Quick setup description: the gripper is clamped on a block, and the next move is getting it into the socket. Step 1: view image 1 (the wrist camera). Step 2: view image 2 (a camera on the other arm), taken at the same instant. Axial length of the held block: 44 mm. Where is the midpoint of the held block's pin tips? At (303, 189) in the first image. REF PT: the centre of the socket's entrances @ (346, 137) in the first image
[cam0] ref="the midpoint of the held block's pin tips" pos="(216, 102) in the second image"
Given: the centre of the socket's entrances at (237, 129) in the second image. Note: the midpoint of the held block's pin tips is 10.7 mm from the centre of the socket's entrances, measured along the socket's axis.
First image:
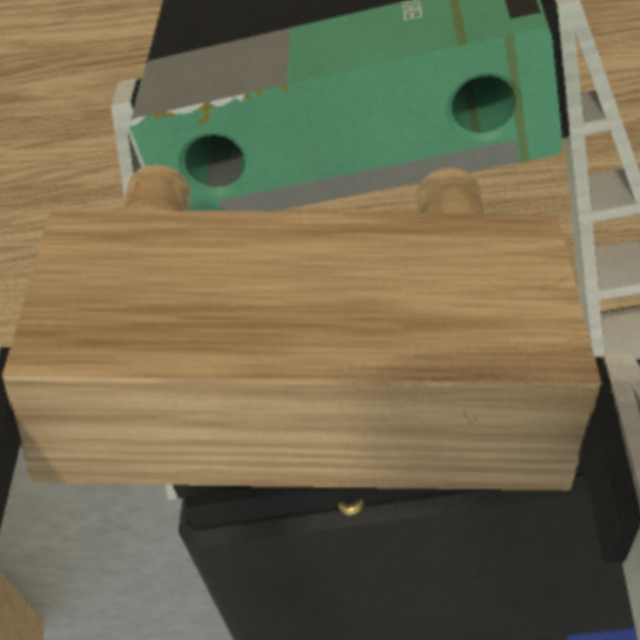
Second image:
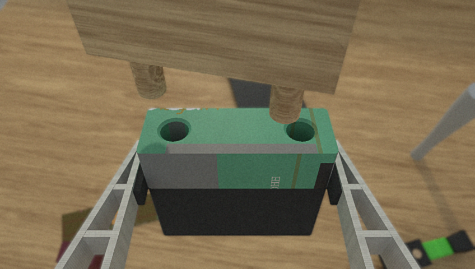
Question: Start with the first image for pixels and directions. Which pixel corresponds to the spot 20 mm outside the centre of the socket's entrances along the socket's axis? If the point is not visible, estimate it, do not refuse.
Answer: (347, 220)
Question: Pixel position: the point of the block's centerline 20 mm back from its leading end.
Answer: (301, 287)
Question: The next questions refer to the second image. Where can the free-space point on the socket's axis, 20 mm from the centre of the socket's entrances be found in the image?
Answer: (237, 74)
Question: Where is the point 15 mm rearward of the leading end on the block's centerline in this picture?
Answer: (213, 56)
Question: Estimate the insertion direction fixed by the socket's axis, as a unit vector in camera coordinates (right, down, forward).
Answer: [0.00, 0.70, 0.71]
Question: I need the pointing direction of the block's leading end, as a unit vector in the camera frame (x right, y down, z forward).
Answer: [0.00, 0.68, 0.74]
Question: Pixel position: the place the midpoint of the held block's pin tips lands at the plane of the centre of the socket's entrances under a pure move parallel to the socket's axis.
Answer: (217, 129)
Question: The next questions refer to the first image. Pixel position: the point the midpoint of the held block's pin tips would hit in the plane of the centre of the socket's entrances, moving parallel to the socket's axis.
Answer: (304, 147)
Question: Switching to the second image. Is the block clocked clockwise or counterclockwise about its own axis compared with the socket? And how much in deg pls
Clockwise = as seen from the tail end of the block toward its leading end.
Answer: 14° clockwise
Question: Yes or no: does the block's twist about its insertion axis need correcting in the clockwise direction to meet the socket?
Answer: No
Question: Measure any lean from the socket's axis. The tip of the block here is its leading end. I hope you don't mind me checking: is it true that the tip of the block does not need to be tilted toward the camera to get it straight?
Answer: No
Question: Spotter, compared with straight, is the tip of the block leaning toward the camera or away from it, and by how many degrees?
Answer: Away from the camera, 2°
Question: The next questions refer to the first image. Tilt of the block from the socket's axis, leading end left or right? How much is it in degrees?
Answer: 1° left
